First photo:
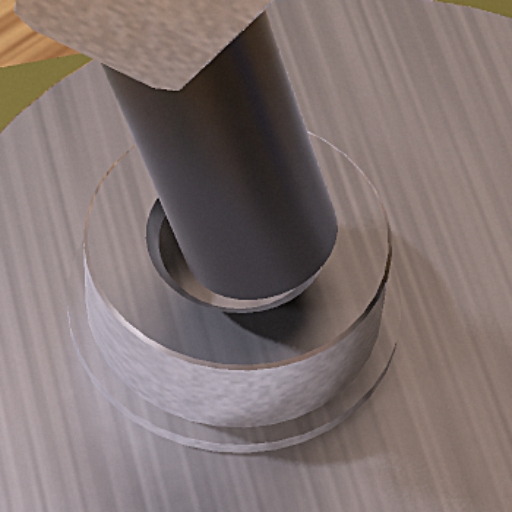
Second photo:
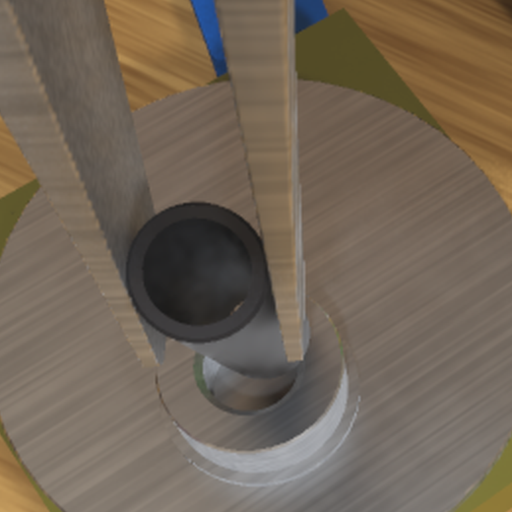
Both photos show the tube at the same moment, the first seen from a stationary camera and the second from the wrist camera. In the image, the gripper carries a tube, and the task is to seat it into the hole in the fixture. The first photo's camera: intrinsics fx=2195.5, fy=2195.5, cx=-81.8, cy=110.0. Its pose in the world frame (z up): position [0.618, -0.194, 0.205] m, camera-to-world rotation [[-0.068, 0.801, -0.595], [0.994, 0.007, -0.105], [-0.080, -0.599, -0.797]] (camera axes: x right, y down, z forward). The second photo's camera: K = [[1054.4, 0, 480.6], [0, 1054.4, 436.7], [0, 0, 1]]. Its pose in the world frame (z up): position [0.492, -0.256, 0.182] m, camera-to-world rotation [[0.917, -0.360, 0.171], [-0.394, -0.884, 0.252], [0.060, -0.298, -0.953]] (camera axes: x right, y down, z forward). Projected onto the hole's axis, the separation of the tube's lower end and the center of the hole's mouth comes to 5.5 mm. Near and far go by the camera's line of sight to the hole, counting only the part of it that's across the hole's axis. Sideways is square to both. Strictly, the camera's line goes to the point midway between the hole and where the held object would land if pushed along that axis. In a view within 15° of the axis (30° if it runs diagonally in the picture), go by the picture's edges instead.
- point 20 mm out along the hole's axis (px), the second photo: [229, 315]
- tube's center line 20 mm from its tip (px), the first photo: [210, 107]
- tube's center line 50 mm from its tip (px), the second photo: [210, 284]
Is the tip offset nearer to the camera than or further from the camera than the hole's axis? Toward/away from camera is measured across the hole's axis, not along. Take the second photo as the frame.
further
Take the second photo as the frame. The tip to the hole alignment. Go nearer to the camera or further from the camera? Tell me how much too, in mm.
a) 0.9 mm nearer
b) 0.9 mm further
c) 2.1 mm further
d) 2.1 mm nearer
d
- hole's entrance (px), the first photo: [236, 235]
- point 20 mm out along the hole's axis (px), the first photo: [244, 120]
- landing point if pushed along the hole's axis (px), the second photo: [266, 345]
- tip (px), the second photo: [262, 332]
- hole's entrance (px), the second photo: [249, 363]
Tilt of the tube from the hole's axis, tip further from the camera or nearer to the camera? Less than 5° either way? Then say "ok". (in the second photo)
further
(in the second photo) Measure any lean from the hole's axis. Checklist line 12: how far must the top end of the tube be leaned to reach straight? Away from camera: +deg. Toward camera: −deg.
16°
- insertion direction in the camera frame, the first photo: [0.08, 0.60, 0.80]
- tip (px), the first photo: [260, 236]
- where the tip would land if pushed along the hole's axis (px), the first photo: [257, 266]
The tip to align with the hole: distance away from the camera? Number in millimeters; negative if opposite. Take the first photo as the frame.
+3.6
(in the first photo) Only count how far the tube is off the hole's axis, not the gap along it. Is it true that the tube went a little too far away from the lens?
No
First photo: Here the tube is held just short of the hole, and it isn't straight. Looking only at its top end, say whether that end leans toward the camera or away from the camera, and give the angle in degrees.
Away from the camera, 4°
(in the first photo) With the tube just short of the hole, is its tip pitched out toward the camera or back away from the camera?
Out toward the camera
